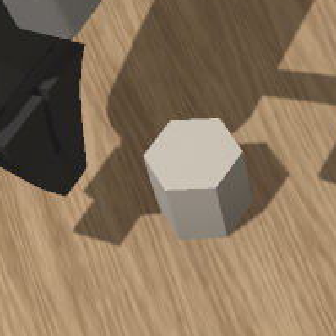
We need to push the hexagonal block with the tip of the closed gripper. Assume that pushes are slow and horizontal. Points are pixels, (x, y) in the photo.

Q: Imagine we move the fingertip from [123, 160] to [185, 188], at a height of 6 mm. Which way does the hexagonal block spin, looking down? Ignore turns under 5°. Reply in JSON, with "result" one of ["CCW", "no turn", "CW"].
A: {"result": "no turn"}

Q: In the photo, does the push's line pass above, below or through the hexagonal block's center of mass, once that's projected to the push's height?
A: Through it

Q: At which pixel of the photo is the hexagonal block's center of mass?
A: [199, 179]

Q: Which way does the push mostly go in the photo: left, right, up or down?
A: right
